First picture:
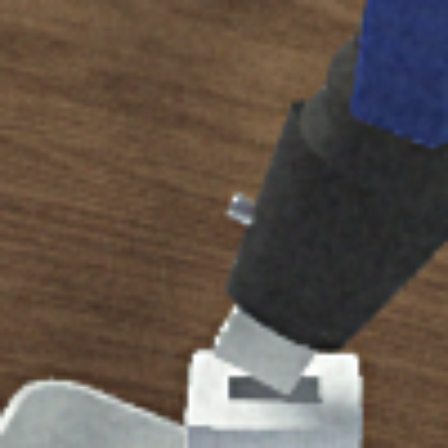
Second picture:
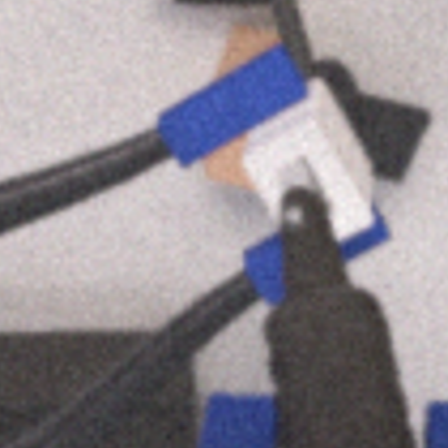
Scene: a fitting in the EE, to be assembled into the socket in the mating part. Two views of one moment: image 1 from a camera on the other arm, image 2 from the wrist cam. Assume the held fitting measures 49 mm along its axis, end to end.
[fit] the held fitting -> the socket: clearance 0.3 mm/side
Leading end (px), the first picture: (252, 365)
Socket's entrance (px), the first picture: (274, 388)
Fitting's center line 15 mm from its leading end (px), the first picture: (327, 247)
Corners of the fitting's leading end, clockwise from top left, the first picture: (220, 336), (292, 375), (286, 395), (211, 355)
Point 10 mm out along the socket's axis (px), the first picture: (276, 301)
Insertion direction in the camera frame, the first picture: [-0.02, 0.79, 0.62]
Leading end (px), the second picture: (299, 183)
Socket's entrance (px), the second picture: (307, 190)
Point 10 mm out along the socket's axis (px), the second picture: (304, 217)
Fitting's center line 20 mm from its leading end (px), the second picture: (321, 299)
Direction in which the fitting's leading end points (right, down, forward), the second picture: [-0.18, -0.74, 0.65]
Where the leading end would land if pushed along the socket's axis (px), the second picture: (300, 177)
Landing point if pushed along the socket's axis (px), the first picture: (252, 388)
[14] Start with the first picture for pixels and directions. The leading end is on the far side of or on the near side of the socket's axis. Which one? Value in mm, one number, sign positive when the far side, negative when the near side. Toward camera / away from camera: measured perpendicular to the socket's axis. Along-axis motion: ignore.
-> 0.1
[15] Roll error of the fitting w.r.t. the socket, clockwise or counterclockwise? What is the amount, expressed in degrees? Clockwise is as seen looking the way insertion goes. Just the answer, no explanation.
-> 12° clockwise
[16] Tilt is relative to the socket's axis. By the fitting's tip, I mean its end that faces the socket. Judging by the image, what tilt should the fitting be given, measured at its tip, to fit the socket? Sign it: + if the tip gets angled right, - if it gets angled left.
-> 26°
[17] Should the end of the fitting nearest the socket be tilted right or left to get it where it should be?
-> right
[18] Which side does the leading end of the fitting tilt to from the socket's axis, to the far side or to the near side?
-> Far side
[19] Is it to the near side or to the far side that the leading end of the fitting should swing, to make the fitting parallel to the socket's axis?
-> Near side
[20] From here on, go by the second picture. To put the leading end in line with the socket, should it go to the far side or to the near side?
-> Far side
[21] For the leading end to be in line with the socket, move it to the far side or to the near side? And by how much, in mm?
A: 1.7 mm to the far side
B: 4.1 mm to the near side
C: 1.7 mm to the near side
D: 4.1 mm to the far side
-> A
